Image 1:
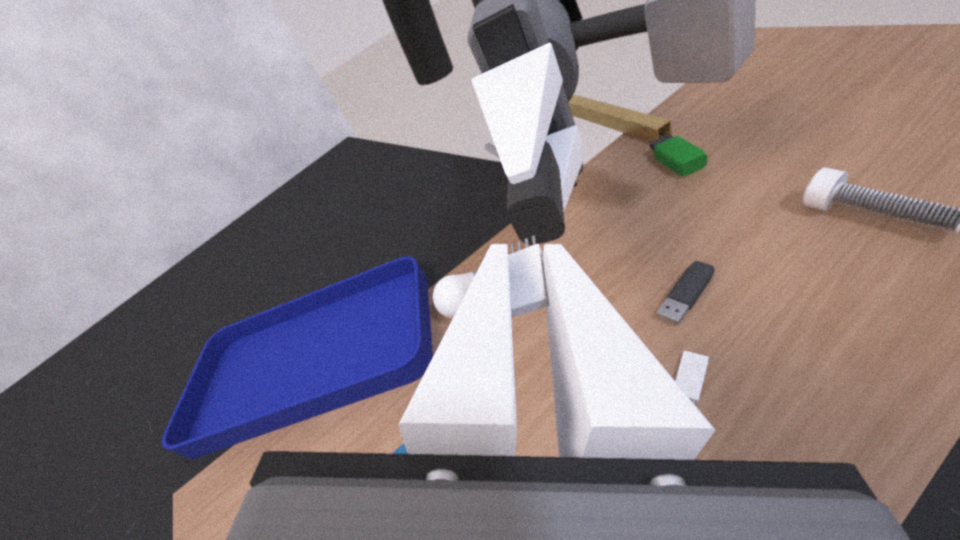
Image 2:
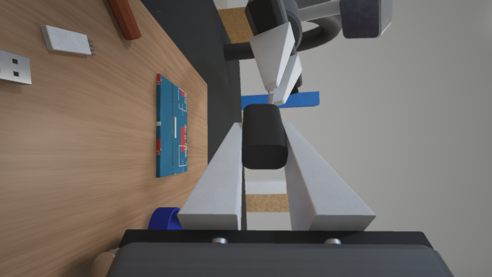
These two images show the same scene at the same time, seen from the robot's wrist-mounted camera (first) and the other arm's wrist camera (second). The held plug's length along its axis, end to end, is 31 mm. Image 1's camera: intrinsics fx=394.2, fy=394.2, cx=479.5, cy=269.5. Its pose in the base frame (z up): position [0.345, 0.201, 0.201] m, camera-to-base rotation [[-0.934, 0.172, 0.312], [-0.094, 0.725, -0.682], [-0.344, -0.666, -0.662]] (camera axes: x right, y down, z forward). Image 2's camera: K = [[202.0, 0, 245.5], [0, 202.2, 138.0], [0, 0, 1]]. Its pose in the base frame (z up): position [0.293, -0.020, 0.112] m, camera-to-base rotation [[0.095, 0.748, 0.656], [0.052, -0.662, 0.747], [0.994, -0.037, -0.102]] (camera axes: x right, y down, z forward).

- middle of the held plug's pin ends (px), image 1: (522, 240)
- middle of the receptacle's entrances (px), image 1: (526, 208)
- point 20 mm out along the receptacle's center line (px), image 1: (526, 248)
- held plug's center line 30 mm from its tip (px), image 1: (528, 305)
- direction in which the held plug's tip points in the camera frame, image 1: [0.03, -0.65, 0.76]
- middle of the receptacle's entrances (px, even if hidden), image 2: (272, 117)
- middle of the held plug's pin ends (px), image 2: (270, 105)
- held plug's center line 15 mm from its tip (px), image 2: (271, 93)
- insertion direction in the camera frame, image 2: [-0.01, 0.66, -0.75]
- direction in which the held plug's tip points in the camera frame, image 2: [-0.12, 0.73, -0.67]
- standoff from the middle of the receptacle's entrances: 16.1 mm
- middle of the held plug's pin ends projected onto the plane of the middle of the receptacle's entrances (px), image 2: (272, 119)
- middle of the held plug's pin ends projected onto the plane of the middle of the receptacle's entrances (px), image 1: (523, 209)

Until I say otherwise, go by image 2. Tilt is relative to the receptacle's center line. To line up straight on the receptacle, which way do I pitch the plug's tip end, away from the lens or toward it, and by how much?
Toward the lens, 5°

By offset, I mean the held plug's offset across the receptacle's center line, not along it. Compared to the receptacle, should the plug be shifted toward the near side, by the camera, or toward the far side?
Toward the near side, 1.3 mm.

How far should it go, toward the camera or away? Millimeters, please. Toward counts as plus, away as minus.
+1.3 mm

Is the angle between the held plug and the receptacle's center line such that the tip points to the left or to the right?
left

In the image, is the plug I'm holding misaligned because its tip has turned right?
No

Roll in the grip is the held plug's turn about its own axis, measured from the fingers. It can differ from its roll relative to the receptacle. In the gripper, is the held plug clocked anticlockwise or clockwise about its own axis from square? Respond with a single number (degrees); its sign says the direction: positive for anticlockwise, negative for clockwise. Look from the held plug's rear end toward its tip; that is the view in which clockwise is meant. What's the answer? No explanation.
25
